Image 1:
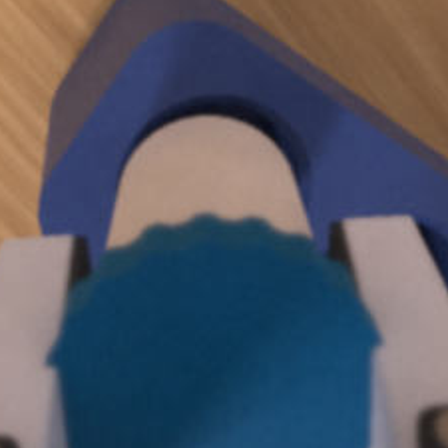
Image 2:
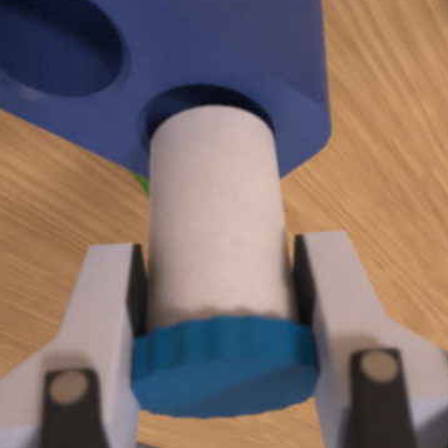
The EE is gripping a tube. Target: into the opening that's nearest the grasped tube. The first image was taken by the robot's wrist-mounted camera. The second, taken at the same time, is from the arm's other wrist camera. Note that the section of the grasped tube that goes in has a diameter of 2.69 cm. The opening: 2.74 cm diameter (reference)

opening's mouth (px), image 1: (216, 190)
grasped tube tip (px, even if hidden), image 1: (207, 199)
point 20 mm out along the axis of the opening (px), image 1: (236, 244)
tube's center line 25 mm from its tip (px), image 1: (211, 271)
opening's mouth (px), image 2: (205, 136)
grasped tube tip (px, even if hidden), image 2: (212, 146)
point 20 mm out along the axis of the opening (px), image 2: (198, 209)
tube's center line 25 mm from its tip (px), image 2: (218, 244)
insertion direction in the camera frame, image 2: [0.04, -0.81, 0.58]
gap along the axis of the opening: 3 mm
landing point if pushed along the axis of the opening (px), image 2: (213, 136)
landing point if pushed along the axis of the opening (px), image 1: (205, 192)
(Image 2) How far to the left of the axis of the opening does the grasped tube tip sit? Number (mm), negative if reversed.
-2
